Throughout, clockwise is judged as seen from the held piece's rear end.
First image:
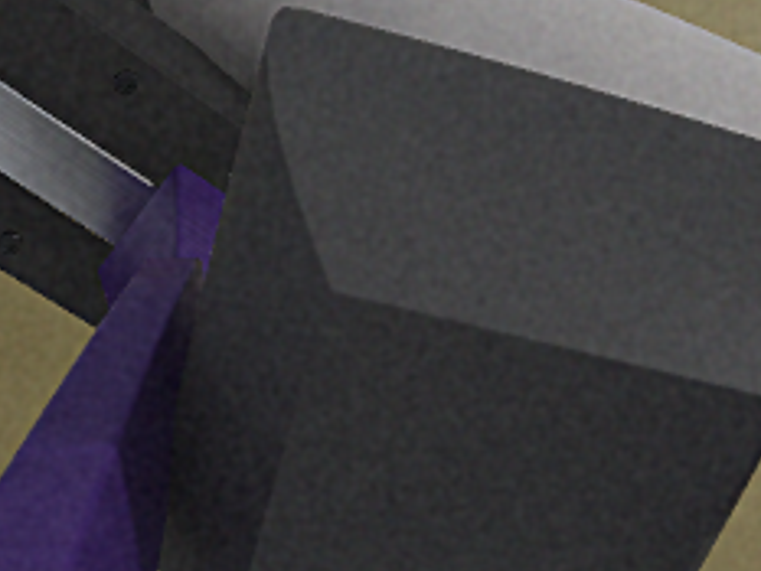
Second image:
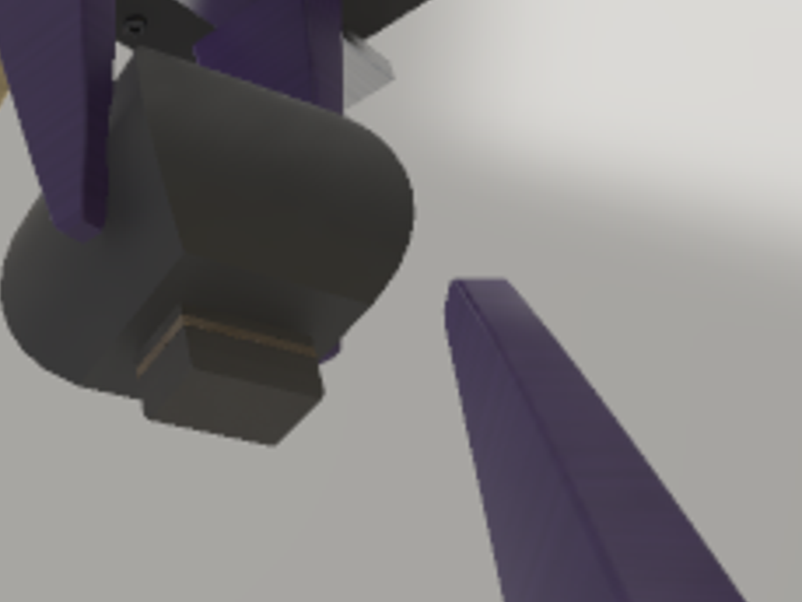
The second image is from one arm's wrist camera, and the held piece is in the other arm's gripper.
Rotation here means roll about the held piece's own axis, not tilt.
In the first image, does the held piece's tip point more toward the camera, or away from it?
Away
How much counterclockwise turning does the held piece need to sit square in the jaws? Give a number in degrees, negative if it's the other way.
17
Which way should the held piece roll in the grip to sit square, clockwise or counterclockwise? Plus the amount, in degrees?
17° counterclockwise
